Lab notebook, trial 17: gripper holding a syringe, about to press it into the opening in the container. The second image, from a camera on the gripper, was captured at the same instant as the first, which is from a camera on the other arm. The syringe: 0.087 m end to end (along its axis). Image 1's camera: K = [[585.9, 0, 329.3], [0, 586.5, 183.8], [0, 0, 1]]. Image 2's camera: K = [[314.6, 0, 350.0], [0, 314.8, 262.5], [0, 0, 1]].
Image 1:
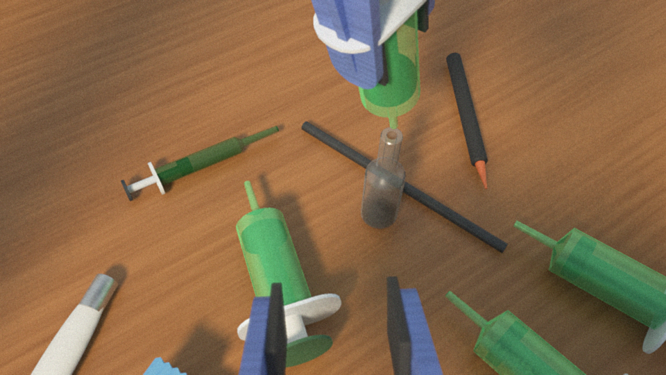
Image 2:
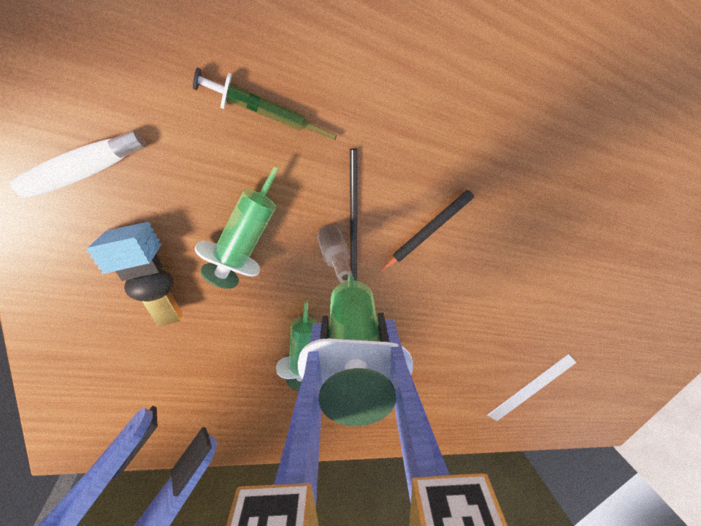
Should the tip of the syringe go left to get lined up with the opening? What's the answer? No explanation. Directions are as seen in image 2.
Yes
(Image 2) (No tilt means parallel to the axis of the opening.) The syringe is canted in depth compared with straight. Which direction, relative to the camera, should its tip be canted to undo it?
Toward the camera
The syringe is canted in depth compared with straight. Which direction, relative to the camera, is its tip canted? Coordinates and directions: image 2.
Away from the camera
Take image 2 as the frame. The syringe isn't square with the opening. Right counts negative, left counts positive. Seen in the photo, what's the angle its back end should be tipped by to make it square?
-9°
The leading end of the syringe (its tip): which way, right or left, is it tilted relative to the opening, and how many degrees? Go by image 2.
Right, 9°
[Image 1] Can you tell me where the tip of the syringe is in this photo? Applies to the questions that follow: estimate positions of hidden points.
[394, 125]
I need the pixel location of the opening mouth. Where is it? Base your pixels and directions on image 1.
[391, 135]
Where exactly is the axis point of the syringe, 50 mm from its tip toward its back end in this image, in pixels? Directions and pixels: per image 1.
[384, 43]
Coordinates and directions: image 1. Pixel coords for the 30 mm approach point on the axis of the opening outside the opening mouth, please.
[400, 83]
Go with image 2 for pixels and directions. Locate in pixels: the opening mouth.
[345, 277]
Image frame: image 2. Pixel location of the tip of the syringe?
[350, 277]
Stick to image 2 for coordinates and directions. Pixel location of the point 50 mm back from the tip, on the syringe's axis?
[353, 332]
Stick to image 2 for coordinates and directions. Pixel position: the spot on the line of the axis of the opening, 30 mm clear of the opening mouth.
[357, 308]
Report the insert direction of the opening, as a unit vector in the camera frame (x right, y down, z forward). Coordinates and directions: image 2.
[-0.22, -0.49, 0.84]
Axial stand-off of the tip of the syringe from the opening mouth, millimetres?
2.6 mm
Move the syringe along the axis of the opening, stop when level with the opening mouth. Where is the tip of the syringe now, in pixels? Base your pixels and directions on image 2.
[349, 275]
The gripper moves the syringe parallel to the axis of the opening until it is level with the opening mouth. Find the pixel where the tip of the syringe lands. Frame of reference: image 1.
[393, 129]
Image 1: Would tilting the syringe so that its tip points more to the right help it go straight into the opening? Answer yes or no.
no
